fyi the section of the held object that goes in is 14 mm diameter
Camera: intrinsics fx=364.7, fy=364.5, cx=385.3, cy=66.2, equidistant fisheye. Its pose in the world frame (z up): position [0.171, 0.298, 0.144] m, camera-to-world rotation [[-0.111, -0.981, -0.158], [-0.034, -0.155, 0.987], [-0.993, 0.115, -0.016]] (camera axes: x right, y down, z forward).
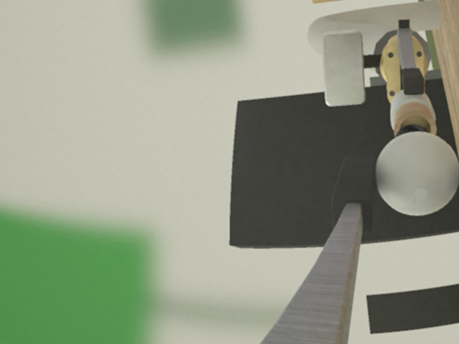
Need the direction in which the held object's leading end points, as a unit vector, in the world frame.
[0.00, 1.00, -0.05]
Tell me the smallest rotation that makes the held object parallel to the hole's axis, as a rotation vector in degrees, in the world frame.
[0, 0, 0]
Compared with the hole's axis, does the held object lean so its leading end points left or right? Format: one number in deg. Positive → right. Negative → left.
0
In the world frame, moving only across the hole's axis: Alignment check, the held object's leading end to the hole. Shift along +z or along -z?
-z
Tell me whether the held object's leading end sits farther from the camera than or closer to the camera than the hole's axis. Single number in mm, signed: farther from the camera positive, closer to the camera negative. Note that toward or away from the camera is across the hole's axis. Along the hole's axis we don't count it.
-7
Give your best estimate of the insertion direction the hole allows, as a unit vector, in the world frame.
[0.00, 1.00, -0.05]
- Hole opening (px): x=415, y=130
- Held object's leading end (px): x=412, y=139
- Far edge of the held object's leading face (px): x=415, y=155
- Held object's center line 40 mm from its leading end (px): x=419, y=188
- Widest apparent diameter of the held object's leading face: 34 px
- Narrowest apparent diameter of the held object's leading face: 32 px
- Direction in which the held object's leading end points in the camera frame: [0.01, -0.16, 0.99]
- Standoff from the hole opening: 29 mm
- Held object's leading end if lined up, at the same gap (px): x=419, y=154
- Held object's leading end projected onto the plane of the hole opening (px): x=408, y=117
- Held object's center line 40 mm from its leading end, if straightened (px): x=419, y=188
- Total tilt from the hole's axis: 0°
